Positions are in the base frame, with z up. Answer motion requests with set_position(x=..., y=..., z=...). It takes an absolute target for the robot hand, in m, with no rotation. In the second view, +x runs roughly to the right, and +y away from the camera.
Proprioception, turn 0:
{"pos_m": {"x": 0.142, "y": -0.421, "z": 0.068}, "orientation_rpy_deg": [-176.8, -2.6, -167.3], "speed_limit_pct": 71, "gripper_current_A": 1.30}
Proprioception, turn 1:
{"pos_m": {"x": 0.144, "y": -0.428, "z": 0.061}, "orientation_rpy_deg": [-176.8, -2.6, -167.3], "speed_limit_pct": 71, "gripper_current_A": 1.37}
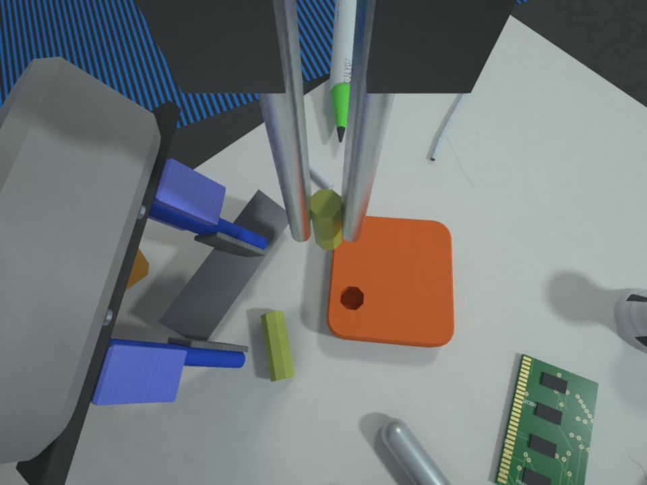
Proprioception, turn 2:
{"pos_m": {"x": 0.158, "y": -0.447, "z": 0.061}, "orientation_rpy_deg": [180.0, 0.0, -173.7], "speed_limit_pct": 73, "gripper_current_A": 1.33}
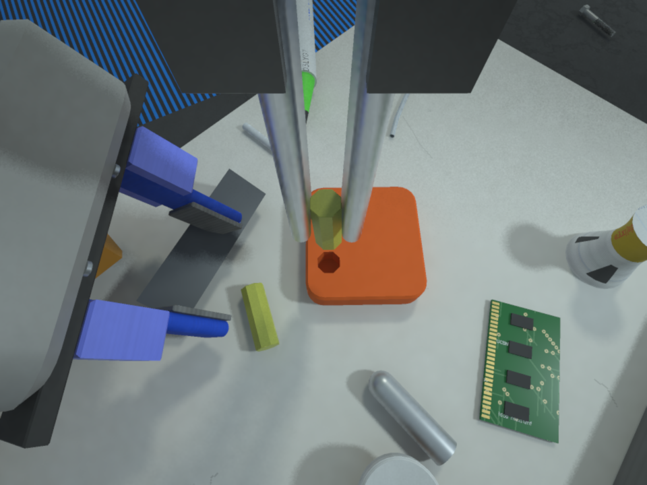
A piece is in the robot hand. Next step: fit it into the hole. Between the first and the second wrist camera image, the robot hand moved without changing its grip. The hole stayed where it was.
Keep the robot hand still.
set_position(x=0.158, y=-0.447, z=0.061)
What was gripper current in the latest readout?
1.33 A
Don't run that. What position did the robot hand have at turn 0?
{"x": 0.142, "y": -0.421, "z": 0.068}
